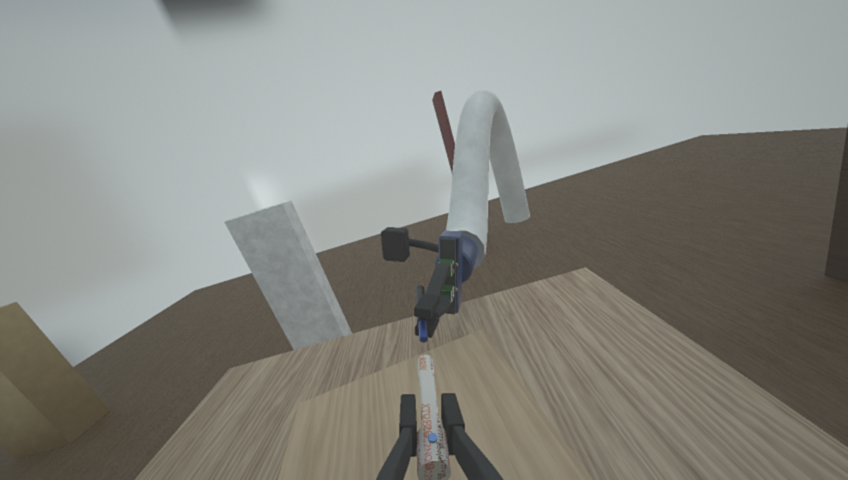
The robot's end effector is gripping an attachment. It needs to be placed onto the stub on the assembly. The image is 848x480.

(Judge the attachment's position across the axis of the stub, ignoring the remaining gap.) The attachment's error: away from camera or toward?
Away from the camera.
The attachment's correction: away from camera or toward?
Toward the camera.
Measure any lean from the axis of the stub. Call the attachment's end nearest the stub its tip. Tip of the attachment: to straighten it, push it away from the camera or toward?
Toward
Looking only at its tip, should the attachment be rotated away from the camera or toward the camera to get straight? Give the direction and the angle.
Toward the camera, 2°
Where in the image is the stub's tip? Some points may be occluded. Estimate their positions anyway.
[423, 339]
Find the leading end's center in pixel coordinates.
[425, 361]
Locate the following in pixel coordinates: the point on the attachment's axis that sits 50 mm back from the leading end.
[429, 415]
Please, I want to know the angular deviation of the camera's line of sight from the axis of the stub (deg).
37°
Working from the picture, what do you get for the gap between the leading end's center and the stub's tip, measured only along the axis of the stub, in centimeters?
2.32 cm
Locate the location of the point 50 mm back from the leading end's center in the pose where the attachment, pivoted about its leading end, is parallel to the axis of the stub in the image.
[429, 417]
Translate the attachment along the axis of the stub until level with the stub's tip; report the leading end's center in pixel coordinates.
[423, 342]
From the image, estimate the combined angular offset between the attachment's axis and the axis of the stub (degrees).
2°
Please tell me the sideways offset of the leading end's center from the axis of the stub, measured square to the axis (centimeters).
0.23 cm
